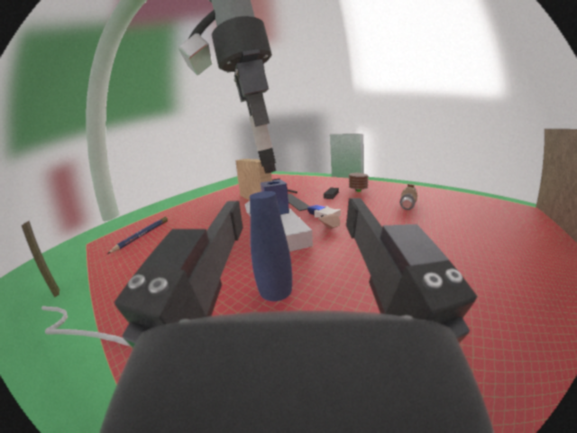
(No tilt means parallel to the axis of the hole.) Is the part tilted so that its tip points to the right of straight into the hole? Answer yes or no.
yes
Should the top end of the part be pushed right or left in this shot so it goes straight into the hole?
Right.
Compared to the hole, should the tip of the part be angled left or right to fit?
Left.
